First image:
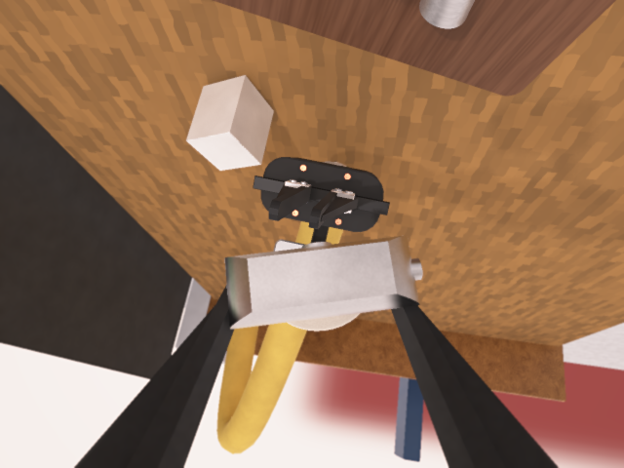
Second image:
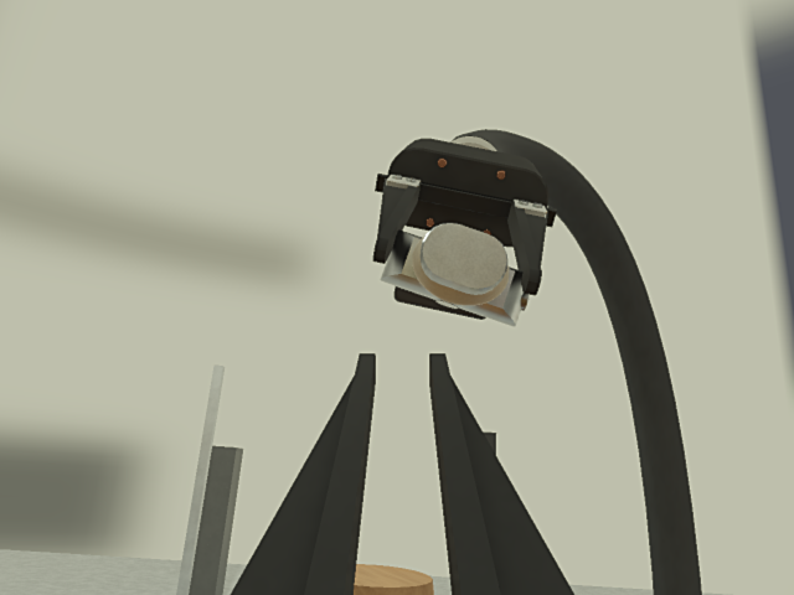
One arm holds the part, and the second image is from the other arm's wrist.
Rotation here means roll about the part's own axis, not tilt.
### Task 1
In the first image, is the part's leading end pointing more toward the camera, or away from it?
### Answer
away
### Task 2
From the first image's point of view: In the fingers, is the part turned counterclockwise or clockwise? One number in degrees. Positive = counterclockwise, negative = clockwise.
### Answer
7
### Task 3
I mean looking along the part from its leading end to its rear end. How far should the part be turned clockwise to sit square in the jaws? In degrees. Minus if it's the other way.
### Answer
-7
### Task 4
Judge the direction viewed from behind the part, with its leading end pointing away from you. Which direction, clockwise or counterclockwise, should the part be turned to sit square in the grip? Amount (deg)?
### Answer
clockwise, 7°
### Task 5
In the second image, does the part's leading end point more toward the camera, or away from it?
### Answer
toward
